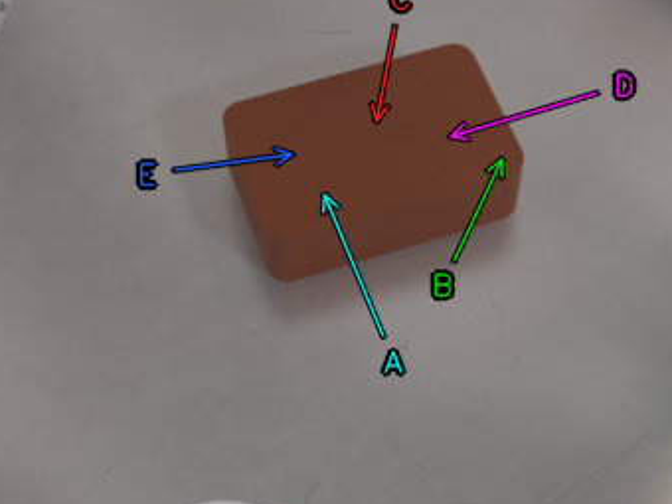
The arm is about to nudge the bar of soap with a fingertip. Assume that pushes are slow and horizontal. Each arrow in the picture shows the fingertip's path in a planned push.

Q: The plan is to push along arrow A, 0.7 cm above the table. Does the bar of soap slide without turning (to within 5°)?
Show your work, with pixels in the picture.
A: The push goes from (383, 336) to (324, 195).
In the picture, it goes mostly up.
The center of mass is at (371, 160). Projected to the push's height, it's at (371, 170).
The push's line passes left of the center of mass.
Pushing up, left of the center of mass, turns it clockwise.
Answer: No
